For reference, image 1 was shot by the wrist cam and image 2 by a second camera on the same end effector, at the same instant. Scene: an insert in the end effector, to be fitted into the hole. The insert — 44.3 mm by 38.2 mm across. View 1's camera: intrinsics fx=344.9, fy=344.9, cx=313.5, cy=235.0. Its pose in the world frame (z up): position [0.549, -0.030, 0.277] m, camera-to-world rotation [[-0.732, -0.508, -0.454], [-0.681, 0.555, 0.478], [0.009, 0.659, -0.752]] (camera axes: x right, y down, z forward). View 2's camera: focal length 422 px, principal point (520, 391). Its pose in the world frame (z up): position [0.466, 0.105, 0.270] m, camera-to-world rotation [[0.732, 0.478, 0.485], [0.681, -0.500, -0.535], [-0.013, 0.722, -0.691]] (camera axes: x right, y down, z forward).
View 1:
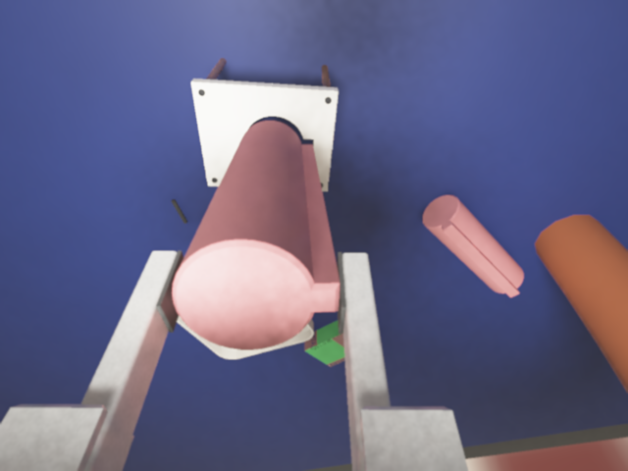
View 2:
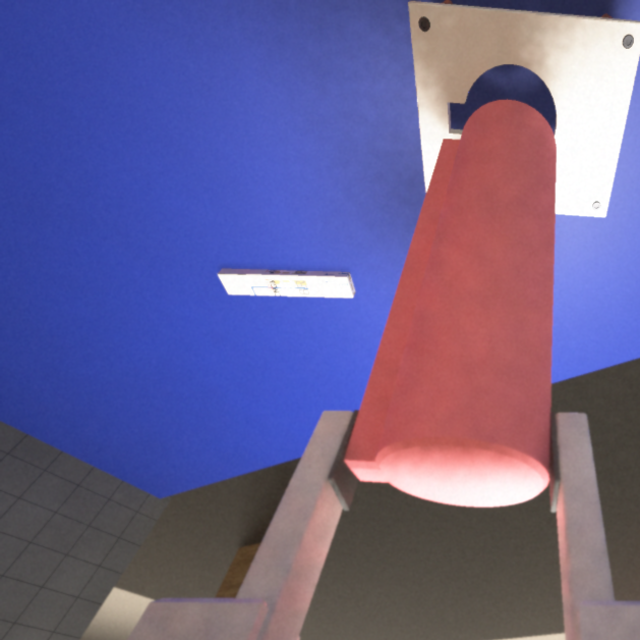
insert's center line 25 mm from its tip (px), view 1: (269, 166)
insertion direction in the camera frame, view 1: [-0.01, -0.66, 0.75]
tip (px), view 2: (508, 152)
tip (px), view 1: (271, 152)
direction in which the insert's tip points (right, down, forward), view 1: [-0.06, -0.50, 0.86]
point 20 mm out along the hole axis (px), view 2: (508, 137)
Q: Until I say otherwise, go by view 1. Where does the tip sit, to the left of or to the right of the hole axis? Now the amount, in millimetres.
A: 1.2 mm left
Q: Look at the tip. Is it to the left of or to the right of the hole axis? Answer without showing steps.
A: left
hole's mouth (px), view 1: (274, 145)
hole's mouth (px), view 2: (510, 122)
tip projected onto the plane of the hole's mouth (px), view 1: (274, 137)
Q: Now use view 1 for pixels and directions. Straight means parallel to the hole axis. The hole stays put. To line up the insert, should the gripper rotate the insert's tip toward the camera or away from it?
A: Rotate the tip 11° toward the camera.
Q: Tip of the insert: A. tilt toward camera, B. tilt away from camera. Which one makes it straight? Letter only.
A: A
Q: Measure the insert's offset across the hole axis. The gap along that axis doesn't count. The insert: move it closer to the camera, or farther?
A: Farther
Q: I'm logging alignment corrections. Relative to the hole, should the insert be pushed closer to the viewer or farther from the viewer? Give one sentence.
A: It should be pushed farther from the viewer.
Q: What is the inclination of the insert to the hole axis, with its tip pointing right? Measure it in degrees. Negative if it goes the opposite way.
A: 0
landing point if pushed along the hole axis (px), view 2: (510, 136)
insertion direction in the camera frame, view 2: [0.01, -0.72, 0.69]
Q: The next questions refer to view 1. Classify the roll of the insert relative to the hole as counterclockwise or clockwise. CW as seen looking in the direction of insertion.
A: counterclockwise
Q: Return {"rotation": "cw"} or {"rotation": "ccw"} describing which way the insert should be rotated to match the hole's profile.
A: {"rotation": "cw"}
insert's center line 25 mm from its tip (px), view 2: (503, 189)
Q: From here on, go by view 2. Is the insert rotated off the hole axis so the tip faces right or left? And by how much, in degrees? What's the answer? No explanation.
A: 3 degrees right
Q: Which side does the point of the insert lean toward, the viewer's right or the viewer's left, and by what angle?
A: The viewer's right, 3°
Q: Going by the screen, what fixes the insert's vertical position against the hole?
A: Bring it higher
